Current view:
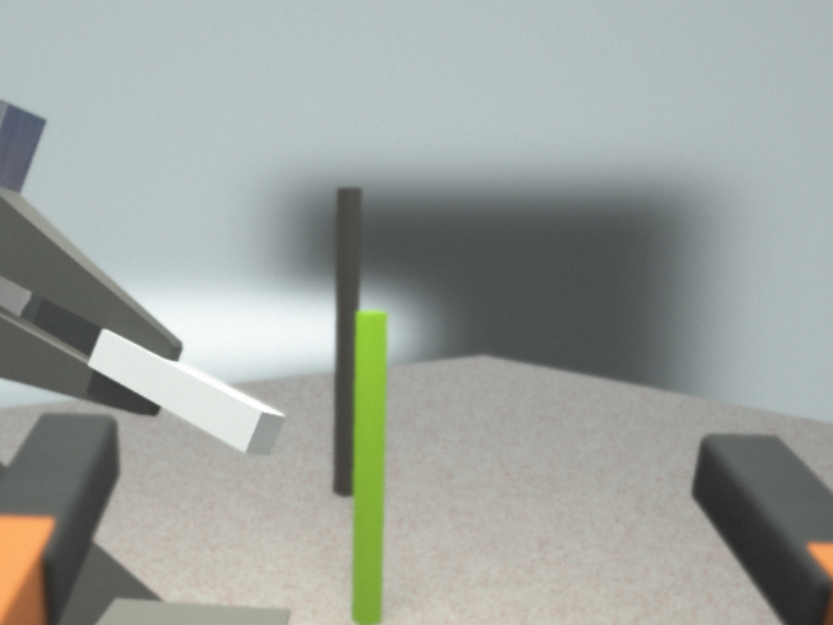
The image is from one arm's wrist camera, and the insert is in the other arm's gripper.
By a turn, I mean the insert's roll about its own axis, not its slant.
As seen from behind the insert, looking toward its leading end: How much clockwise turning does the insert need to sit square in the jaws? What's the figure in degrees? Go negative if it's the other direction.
3
